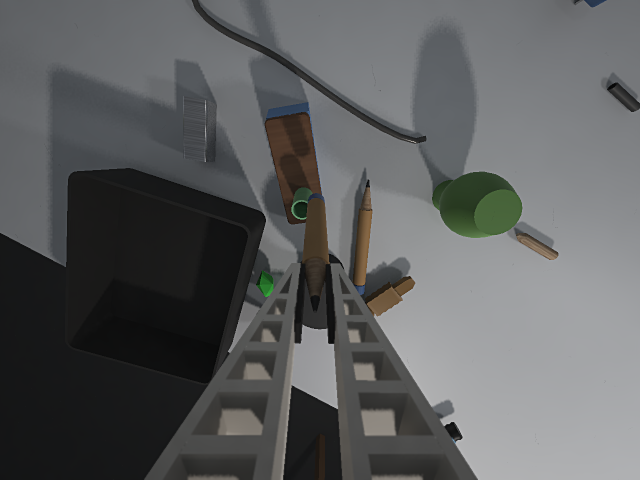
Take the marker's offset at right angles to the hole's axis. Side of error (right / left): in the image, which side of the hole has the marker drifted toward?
Right
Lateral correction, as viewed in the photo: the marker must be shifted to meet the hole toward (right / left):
Left
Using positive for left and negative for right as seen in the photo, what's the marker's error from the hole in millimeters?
-10.7 mm
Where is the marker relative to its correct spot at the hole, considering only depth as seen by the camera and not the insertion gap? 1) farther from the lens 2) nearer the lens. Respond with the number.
2
